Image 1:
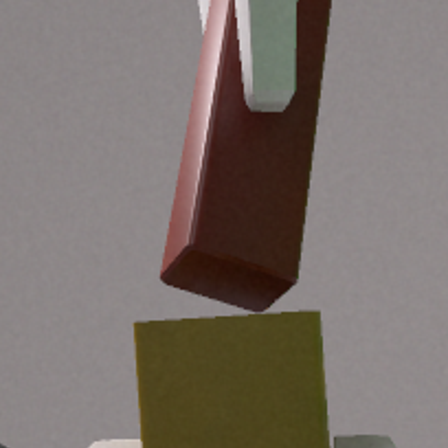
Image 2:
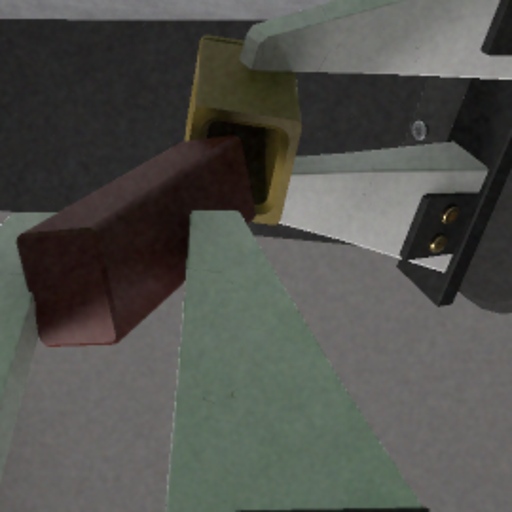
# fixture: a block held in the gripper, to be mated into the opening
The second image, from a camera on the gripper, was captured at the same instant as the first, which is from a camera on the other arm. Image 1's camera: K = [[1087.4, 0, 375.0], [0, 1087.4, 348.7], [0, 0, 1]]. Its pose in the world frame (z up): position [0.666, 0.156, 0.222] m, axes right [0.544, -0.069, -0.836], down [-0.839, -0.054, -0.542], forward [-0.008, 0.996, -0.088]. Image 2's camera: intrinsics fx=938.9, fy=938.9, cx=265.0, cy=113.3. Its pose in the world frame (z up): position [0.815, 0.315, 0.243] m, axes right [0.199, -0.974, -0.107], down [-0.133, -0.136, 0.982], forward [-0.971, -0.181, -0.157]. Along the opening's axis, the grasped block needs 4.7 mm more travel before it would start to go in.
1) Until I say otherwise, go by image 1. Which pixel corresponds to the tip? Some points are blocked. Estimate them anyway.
(227, 283)

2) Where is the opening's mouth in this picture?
(230, 319)

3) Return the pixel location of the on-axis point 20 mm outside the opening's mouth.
(219, 155)

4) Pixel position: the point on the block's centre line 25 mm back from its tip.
(252, 119)

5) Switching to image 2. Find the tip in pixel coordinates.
(217, 180)

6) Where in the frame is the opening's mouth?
(238, 167)

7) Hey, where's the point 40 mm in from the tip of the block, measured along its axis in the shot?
(96, 268)

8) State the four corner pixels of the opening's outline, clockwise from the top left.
(209, 123), (283, 134), (266, 210), (195, 200)

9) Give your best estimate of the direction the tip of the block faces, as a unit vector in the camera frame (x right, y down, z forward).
[0.34, -0.21, 0.92]

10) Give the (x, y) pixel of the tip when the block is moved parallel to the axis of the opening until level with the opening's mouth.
(217, 165)

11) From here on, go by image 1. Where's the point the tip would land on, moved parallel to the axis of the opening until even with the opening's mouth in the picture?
(230, 321)

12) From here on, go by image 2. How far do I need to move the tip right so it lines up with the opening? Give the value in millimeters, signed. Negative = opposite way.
3.5

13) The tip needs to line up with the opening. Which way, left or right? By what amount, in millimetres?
Right, 3.5 mm

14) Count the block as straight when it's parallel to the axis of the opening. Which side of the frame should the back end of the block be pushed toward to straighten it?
Right

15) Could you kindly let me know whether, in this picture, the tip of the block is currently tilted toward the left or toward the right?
The tip is tilted toward the right.

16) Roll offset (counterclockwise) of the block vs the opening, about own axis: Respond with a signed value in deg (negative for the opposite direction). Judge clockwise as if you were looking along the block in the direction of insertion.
25

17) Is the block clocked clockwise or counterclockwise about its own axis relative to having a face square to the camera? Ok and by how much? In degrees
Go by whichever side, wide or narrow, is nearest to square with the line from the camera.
Clockwise, 27°

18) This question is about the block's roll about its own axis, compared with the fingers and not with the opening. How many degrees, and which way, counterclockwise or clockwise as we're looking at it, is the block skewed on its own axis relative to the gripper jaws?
11 degrees counterclockwise

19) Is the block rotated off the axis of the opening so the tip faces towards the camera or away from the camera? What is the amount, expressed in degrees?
Away, 14°

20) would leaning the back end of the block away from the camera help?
yes
